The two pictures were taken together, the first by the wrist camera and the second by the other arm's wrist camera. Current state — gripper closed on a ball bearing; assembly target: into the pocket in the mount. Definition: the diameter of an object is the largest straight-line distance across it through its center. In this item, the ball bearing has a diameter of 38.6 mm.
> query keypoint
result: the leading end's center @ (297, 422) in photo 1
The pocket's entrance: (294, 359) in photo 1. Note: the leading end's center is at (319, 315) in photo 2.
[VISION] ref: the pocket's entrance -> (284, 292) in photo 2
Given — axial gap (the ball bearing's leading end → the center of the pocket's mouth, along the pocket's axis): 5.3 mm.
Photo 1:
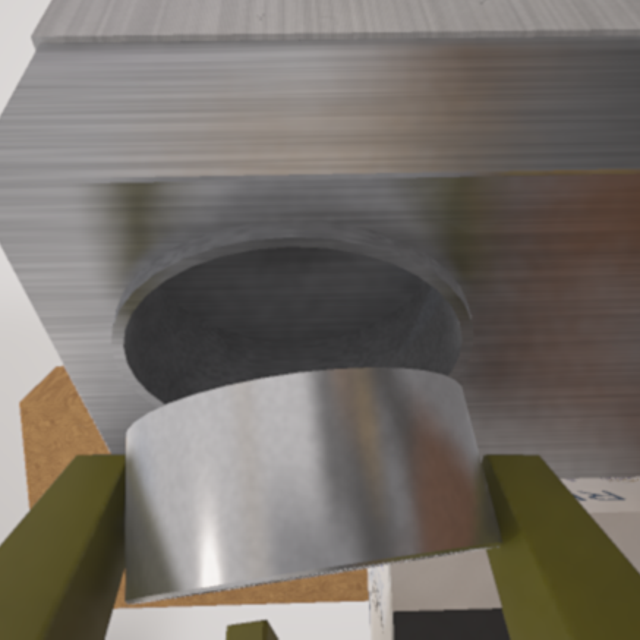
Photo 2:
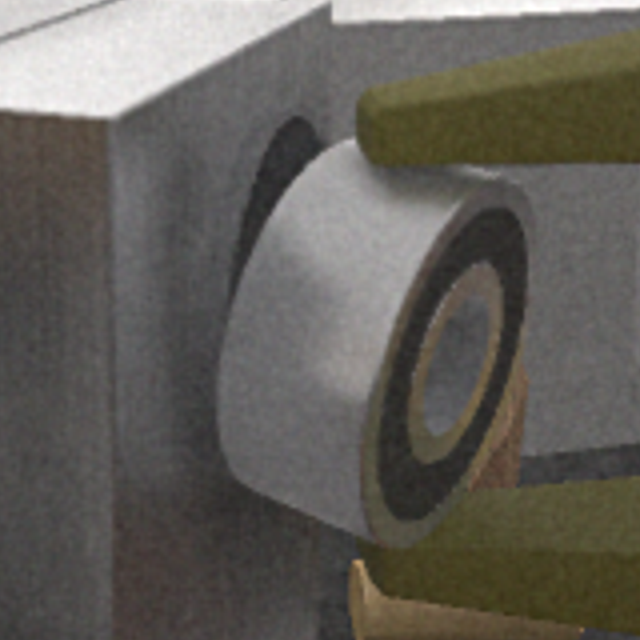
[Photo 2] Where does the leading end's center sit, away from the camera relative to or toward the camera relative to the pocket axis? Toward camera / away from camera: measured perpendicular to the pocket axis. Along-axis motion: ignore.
Toward

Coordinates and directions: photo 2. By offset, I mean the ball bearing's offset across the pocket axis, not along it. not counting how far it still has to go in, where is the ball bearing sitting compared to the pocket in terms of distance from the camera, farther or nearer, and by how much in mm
nearer, 4.7 mm

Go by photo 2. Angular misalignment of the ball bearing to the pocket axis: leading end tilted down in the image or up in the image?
Up

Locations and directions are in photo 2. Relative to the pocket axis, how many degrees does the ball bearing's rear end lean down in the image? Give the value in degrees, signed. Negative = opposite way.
11

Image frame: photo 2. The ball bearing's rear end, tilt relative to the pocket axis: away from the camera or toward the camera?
Toward
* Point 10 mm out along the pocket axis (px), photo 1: (295, 440)
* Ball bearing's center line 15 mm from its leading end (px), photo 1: (316, 566)
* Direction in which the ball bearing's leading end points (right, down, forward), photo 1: [-0.14, -0.86, 0.49]
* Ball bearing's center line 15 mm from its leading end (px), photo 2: (450, 361)
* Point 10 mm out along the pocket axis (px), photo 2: (374, 303)
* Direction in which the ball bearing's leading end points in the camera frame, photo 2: [-0.78, -0.23, 0.58]
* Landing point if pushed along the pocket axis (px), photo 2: (270, 309)
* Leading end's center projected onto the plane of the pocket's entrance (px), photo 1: (297, 381)

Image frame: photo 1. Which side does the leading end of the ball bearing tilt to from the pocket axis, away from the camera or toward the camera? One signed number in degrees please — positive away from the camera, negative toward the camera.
-14

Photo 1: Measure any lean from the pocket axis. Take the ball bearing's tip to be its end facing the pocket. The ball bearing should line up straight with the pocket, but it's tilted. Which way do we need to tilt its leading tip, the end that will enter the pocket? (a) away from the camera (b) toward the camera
a

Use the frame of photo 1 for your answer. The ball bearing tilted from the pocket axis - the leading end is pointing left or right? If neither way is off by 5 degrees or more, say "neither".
Left

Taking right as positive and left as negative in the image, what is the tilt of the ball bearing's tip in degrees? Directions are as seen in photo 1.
-6°
